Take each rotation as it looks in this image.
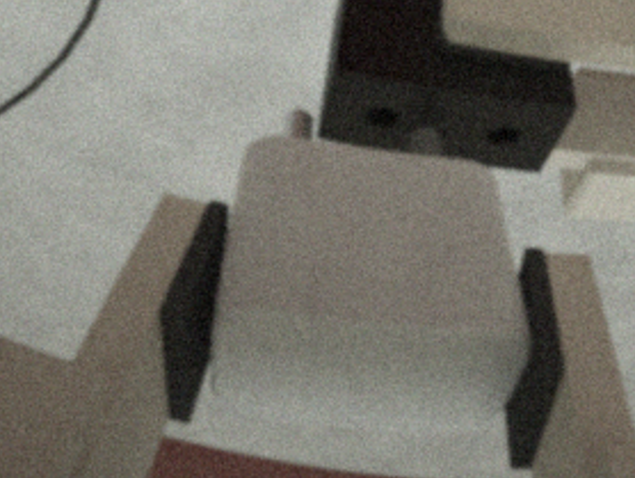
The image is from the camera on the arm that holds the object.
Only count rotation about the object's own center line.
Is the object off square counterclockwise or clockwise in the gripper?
clockwise

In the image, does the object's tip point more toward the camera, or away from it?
away
